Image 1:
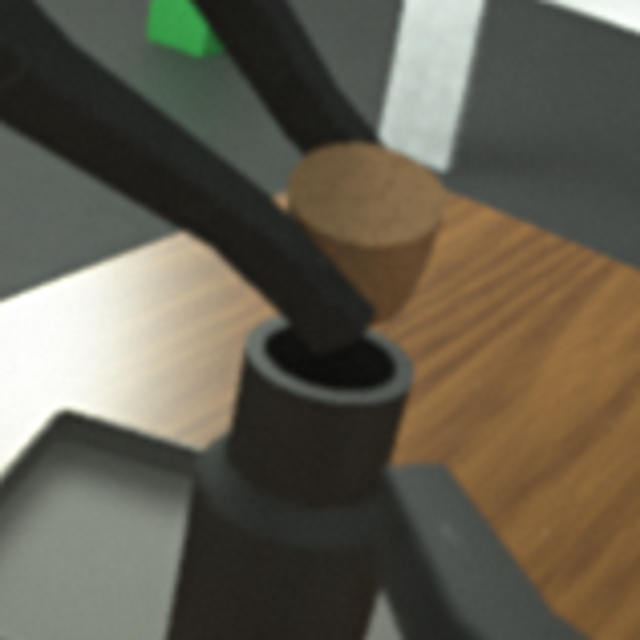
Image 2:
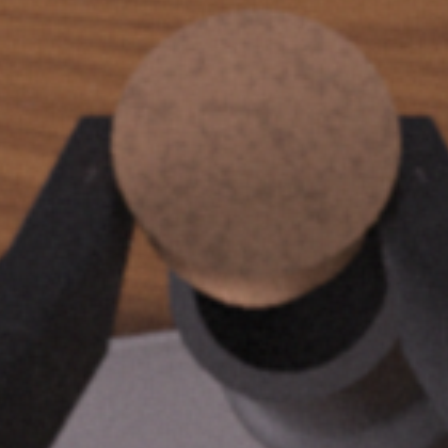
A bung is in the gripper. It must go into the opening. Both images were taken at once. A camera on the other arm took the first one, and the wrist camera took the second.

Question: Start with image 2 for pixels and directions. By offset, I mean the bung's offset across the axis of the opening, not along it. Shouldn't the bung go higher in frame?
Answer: No
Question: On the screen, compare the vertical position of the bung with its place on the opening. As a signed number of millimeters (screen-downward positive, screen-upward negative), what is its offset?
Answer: -2 mm
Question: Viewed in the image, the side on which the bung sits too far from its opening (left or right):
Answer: Right
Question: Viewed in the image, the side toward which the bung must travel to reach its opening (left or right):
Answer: Left
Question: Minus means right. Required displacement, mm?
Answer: 1 mm
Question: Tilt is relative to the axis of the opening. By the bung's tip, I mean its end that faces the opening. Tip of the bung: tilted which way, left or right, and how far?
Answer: 18° to the left
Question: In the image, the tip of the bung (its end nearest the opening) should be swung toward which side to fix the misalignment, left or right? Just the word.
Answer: right
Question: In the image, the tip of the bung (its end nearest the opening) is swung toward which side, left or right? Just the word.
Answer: left
